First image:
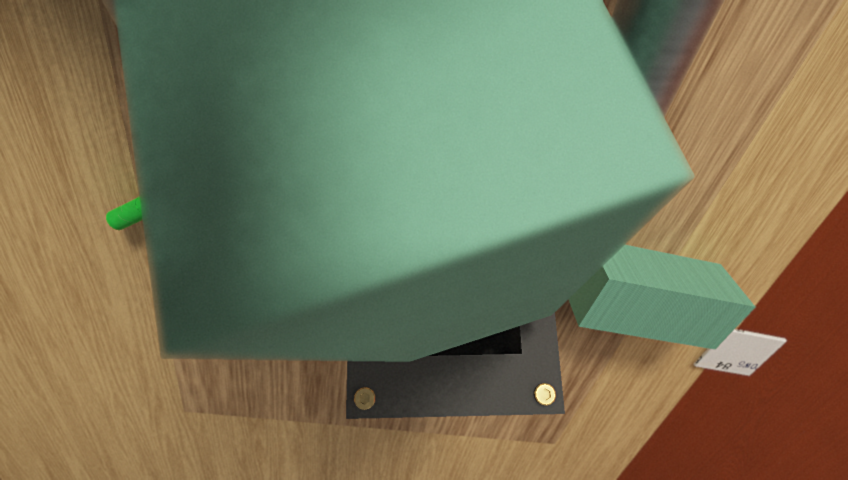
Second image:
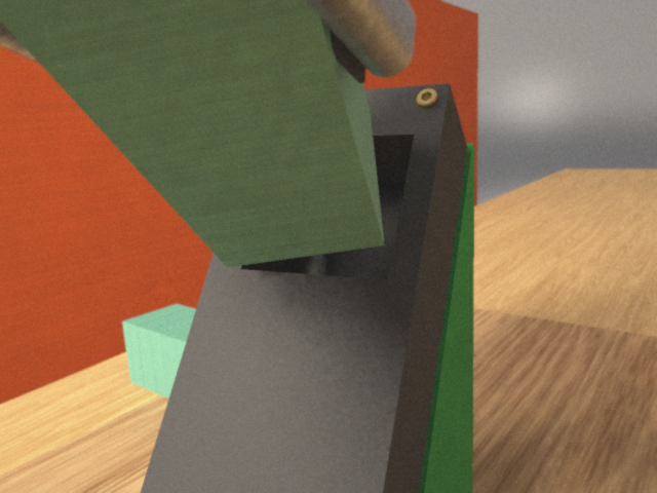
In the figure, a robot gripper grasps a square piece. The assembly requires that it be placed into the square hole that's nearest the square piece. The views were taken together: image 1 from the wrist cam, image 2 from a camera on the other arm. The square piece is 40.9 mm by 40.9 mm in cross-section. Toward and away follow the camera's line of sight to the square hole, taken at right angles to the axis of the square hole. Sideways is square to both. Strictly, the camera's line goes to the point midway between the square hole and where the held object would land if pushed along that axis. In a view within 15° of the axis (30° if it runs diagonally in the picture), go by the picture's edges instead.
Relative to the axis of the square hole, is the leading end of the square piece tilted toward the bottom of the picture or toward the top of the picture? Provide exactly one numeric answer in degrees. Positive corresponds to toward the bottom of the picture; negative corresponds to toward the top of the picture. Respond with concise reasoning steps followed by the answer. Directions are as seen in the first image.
Leading end at [456, 269]
50 mm back along its center line: [430, 217]
If it were straight, that would be at [473, 209]
The difference has a component of 7.5 px toward the bottom of the picture
At about 5.1 px/mm, that's 7.5 / 5.1 = 1.5 mm
Its rear end leans asin(1.5 / 50) = 2° that way, so its leading end points toward the top of the picture
Answer: -2
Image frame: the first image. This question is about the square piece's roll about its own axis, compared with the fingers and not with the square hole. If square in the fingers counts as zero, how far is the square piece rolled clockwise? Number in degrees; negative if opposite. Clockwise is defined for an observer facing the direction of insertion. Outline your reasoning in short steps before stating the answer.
Across its leading end, its midline runs from [389, 292] to [524, 246]
Square in the fingers, that would run from [386, 273] to [529, 265]
So it's rolled about 16° counterclockwise
Answer: -16
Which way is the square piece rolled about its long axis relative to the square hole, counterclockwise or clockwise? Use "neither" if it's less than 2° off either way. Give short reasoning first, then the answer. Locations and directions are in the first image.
Across its leading end, its midline runs from [389, 292] to [524, 246]
Matched to the square hole, that would run from [386, 273] to [529, 265]
So it's rolled about 16° counterclockwise
Answer: Counterclockwise
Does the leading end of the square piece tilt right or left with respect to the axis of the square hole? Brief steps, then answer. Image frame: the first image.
Leading end at [456, 269]
50 mm back along its center line: [430, 217]
If it were straight, that would be at [473, 209]
The difference has a component of 42.5 px left
At about 5.41 px/mm, that's 42.5 / 5.41 = 7.9 mm
Its rear end leans asin(7.9 / 50) = 9° that way, so its leading end points right
Answer: Right
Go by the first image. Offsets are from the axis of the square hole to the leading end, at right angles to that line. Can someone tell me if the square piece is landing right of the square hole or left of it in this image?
It's landing right of it.
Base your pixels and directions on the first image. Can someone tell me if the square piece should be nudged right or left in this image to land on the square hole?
It should be nudged left.
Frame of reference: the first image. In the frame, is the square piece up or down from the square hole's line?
It's up from the line in the frame.
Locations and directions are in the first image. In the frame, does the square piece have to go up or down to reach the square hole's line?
It has to go down in the frame.
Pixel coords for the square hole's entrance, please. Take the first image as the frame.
[445, 282]
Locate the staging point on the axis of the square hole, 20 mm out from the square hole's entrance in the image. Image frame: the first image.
[448, 267]
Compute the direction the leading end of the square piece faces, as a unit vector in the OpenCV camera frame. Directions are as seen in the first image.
[0.16, 0.25, 0.95]
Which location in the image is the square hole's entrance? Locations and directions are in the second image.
[326, 202]
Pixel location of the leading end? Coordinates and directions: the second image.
[301, 187]
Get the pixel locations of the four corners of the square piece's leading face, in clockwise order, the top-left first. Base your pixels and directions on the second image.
[230, 138], [370, 113], [384, 245], [226, 267]
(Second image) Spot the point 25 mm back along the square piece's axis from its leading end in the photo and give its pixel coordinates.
[274, 131]
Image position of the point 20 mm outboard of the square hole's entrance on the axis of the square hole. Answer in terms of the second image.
[298, 164]
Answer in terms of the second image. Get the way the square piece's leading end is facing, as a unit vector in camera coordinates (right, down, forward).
[0.21, 0.42, 0.88]
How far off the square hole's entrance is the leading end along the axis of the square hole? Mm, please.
10.9 mm
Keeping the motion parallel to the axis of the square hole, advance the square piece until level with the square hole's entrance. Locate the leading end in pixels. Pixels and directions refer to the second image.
[316, 206]
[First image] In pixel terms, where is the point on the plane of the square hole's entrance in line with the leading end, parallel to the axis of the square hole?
[454, 277]
